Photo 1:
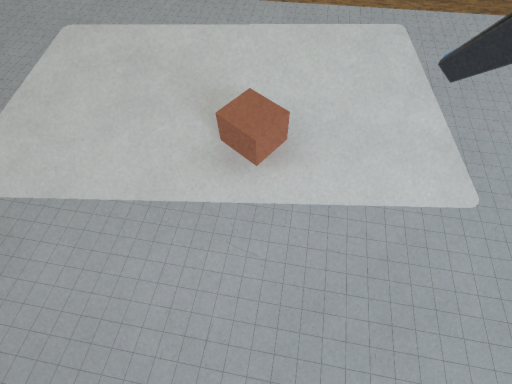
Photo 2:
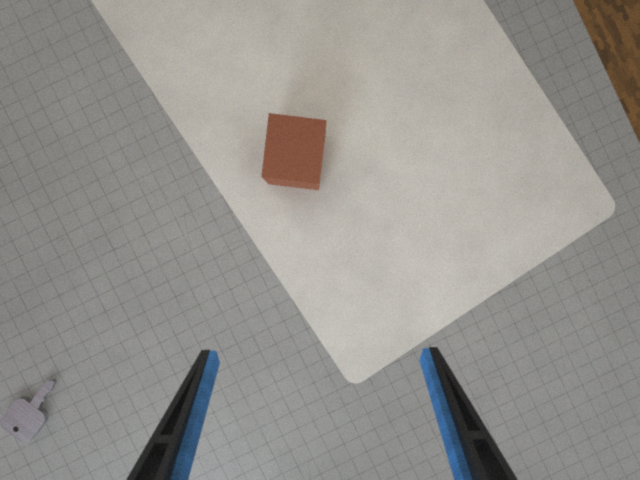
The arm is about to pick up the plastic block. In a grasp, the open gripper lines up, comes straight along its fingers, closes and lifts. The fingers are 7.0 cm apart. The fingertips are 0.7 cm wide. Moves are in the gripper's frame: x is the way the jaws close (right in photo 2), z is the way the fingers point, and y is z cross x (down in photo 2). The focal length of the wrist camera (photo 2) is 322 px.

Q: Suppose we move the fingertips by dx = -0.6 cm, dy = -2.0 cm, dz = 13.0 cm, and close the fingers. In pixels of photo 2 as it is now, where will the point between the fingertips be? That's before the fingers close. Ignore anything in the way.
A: (308, 156)

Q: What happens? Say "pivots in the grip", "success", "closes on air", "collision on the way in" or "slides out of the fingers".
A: success

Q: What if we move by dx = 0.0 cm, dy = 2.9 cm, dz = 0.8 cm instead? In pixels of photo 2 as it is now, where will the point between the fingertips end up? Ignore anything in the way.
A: (320, 380)

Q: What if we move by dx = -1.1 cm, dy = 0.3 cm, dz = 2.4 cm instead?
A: (293, 307)

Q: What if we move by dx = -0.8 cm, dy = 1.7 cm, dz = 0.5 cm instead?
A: (300, 370)

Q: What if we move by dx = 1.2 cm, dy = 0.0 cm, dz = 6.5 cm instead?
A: (341, 243)

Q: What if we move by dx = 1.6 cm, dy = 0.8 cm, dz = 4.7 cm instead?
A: (351, 278)

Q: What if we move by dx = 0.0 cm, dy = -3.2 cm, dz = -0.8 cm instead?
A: (319, 308)

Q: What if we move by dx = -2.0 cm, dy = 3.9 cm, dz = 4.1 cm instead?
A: (281, 331)

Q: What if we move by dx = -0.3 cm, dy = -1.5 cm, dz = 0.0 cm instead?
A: (311, 325)
